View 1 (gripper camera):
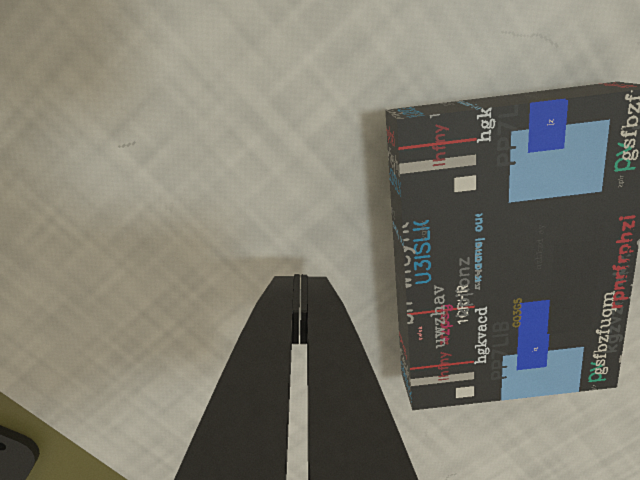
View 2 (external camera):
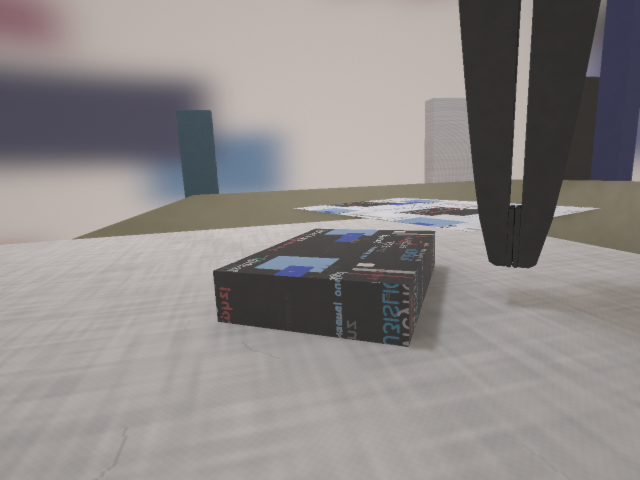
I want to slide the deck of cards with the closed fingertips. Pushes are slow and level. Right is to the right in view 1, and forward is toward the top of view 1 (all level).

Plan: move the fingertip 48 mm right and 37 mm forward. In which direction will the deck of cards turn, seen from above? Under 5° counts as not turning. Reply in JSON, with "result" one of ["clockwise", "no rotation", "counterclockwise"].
{"result": "clockwise"}
